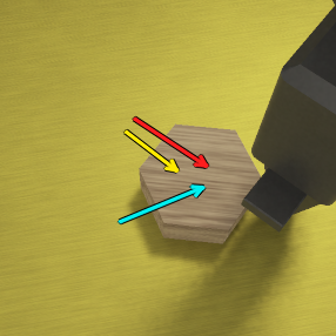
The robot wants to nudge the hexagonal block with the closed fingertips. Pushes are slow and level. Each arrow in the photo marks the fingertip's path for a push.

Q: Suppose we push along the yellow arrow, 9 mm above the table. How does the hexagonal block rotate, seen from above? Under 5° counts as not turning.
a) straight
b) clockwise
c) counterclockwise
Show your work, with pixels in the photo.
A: The push goes from [126, 131] to [176, 170].
In the photo, it goes mostly right.
The center of mass is at [199, 184].
The push's line passes through the center of mass.
Pushing right, through the center of mass, slides it with almost no turn.
Answer: a
